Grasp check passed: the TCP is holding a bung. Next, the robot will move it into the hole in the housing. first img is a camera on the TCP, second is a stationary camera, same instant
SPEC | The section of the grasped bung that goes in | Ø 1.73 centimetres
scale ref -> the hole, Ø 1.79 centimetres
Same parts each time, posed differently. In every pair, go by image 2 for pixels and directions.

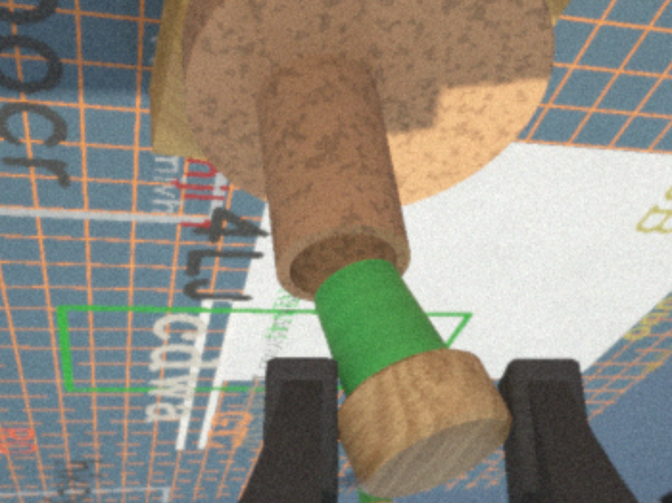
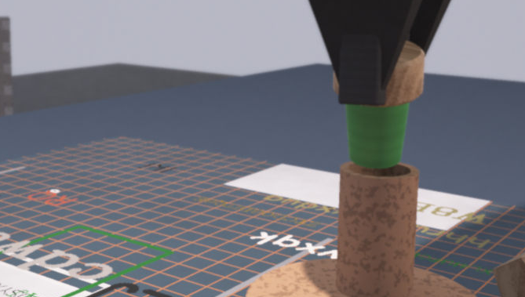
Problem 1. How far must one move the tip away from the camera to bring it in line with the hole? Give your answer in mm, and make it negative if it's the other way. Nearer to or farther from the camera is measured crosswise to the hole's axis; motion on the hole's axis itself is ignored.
1.2
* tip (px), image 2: (374, 156)
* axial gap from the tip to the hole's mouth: 3.8 mm

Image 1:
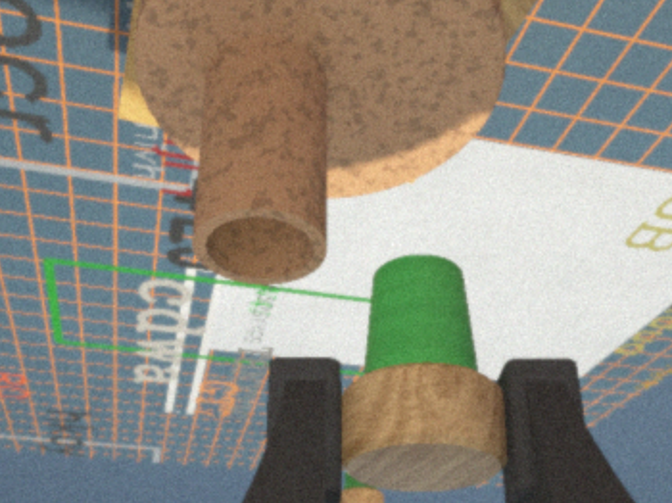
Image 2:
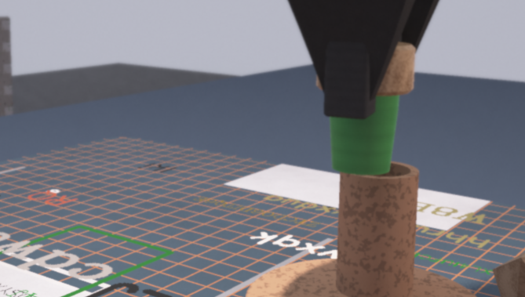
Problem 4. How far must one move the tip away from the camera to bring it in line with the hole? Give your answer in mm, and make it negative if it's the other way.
25.4
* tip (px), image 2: (360, 168)
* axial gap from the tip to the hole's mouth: 6.0 mm

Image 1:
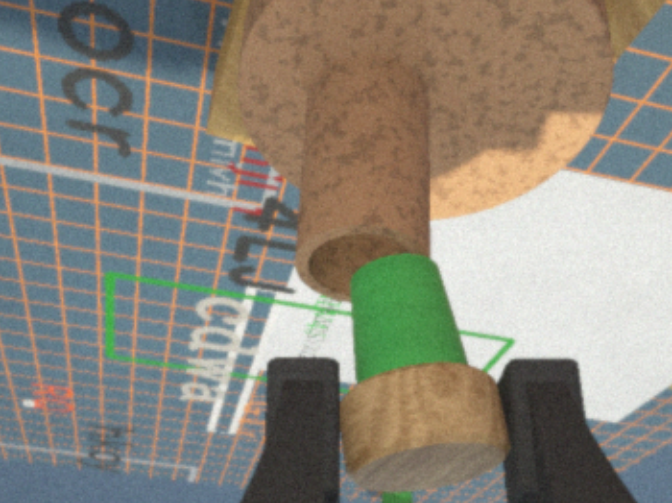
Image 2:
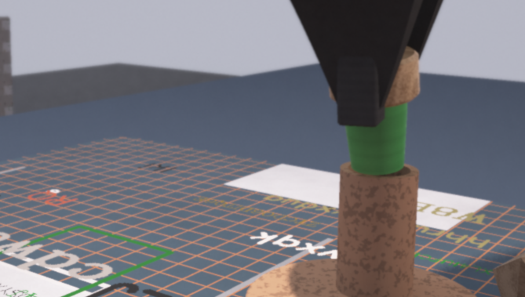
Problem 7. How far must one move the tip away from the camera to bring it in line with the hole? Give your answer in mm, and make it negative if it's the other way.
5.2
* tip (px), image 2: (377, 164)
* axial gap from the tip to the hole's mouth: 2.4 mm

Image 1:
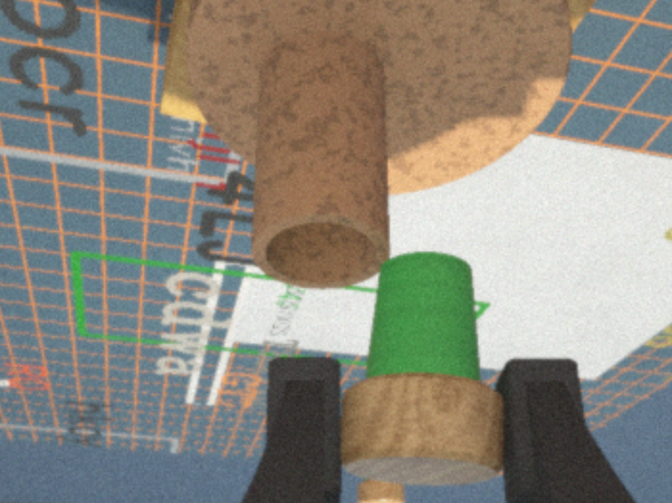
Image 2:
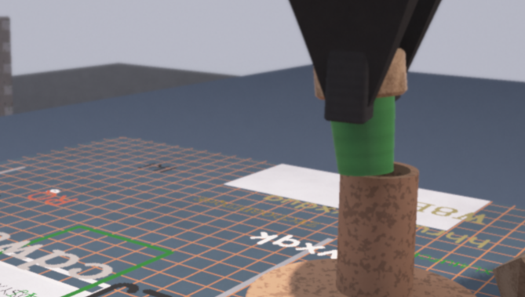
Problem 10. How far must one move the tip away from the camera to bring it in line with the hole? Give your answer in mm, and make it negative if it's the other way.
16.3
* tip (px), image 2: (365, 171)
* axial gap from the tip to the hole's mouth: 3.1 mm

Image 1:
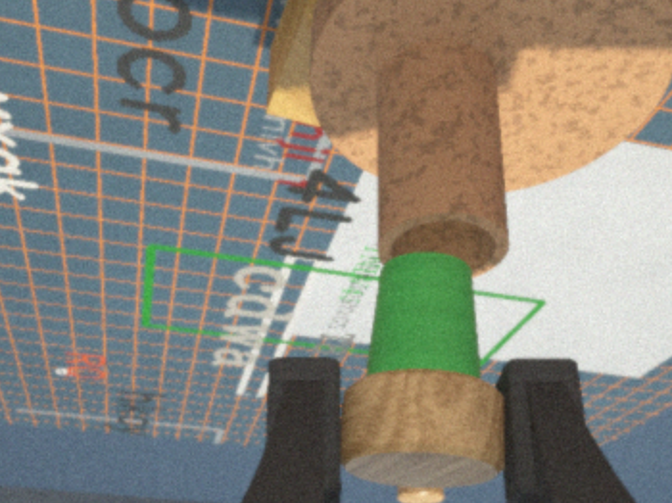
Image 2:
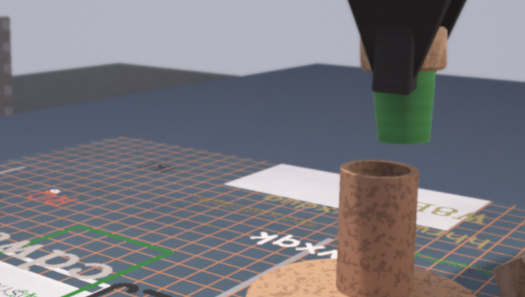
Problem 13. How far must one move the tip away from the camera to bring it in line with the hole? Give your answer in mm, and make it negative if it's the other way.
-2.6
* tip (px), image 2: (403, 140)
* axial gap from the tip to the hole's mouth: 8.2 mm

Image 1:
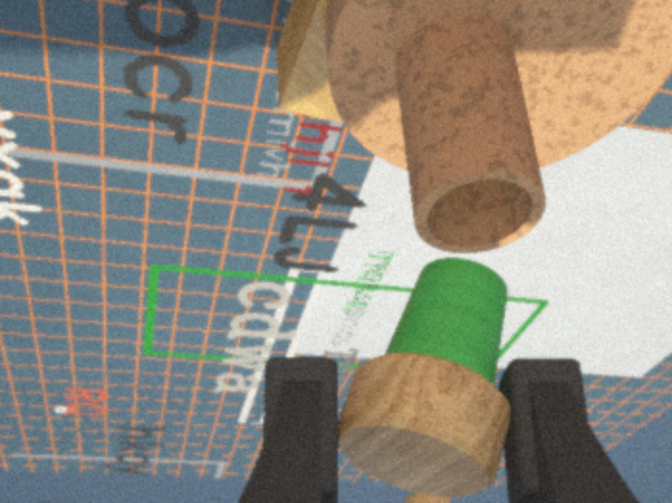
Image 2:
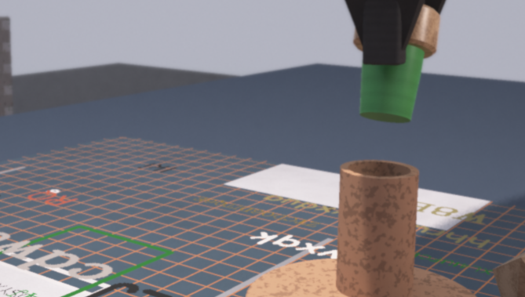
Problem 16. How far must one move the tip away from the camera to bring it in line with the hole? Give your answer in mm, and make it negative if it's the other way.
-4.5
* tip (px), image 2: (385, 117)
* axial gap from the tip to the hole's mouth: 14.3 mm
